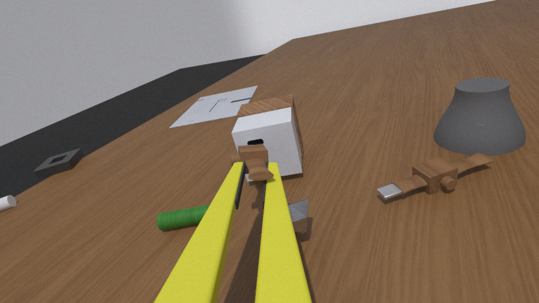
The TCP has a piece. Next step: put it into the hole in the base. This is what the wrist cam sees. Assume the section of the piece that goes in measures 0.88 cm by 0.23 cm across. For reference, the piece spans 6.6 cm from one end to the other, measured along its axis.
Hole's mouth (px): (255,142)
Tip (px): (247,146)
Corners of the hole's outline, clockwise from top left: (247,141), (262,139), (263,143), (248,146)
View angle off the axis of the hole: 27°
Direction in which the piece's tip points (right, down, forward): [-0.17, -0.21, 0.96]
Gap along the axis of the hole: 0.5 cm
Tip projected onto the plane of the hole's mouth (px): (248,143)
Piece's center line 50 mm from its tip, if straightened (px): (233,192)

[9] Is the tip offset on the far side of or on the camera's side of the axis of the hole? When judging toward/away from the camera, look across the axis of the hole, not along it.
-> Far side

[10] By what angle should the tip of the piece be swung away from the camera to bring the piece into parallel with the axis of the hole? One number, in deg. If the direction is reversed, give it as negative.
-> -19

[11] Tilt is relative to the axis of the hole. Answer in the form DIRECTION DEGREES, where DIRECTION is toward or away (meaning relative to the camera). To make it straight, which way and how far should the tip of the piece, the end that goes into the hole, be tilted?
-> toward 19

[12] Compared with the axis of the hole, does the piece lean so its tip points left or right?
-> Left

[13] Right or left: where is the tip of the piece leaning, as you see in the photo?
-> left

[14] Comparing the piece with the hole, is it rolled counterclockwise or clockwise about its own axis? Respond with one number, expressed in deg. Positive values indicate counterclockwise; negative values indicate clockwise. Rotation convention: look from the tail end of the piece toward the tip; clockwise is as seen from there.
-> -12

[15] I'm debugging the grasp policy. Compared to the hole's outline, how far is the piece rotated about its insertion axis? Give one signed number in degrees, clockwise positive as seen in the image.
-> 12°
